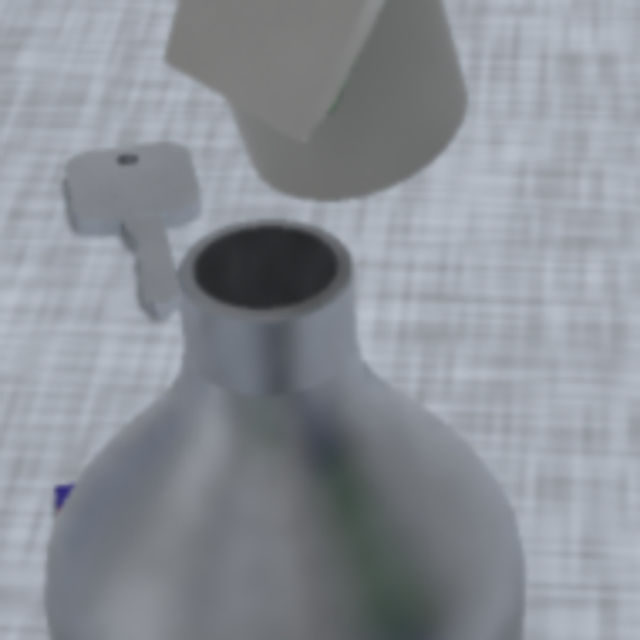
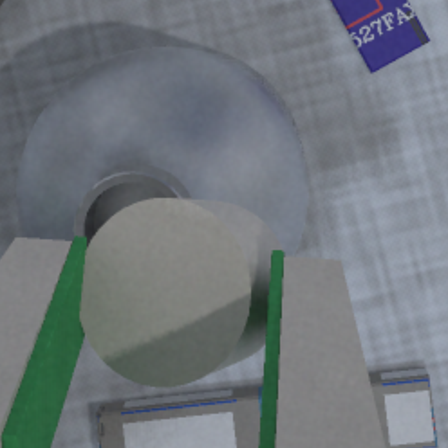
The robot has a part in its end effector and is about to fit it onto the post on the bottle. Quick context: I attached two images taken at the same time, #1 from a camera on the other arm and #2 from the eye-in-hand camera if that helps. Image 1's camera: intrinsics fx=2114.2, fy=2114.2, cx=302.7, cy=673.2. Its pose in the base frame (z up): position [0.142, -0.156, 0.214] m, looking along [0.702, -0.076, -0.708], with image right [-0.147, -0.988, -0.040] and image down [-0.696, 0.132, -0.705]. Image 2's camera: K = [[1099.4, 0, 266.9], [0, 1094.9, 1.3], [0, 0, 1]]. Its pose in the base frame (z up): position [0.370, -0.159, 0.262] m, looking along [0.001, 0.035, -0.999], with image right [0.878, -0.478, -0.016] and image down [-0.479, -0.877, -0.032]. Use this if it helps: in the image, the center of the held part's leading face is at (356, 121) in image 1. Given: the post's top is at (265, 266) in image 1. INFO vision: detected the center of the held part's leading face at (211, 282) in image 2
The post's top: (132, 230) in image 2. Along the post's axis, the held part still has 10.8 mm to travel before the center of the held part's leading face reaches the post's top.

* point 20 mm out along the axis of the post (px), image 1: (255, 100)
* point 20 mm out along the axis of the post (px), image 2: (112, 255)
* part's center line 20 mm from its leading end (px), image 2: (167, 290)
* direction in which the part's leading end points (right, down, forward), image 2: [0.25, 0.19, 0.95]
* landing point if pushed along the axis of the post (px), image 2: (216, 267)
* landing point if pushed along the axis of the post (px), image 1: (359, 207)

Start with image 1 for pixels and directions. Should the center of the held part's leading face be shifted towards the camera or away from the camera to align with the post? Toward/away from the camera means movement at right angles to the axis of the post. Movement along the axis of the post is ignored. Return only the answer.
towards

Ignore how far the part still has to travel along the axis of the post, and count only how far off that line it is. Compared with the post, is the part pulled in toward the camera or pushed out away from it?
Pushed out

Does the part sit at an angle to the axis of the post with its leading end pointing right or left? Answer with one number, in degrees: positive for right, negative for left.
14

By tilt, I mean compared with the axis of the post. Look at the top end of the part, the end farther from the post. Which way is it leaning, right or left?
Left

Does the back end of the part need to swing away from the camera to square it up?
Yes

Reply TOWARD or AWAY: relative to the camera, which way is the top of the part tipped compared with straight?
TOWARD

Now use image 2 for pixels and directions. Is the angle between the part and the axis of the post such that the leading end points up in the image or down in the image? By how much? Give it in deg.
down, 9°

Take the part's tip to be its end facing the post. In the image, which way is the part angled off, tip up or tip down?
Tip down

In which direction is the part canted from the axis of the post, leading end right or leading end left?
right

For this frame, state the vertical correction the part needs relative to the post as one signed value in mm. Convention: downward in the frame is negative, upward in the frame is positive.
+5.9 mm
